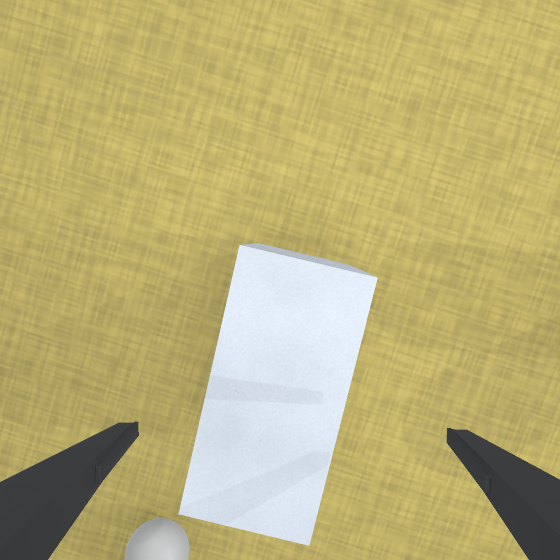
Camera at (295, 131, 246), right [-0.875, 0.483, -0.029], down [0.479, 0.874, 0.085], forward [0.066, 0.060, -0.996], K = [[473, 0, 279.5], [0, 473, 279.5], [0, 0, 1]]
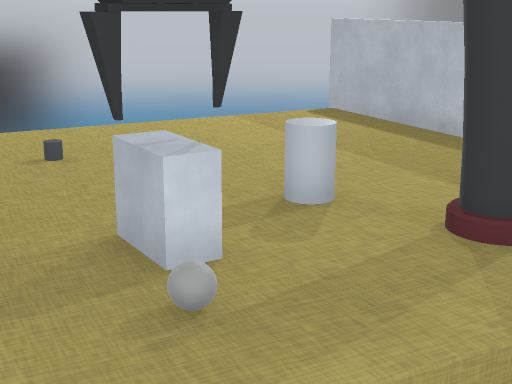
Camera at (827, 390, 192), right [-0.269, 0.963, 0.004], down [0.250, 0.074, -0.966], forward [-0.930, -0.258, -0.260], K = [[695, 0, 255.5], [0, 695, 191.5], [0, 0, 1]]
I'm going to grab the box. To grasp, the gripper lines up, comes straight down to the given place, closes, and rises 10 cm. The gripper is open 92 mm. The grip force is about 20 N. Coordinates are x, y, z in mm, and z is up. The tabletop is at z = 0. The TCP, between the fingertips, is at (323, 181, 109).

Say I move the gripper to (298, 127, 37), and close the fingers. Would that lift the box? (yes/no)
no

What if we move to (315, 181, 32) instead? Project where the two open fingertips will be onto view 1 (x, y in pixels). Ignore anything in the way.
(208, 354) and (408, 357)

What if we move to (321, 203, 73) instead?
(204, 437) and (448, 443)
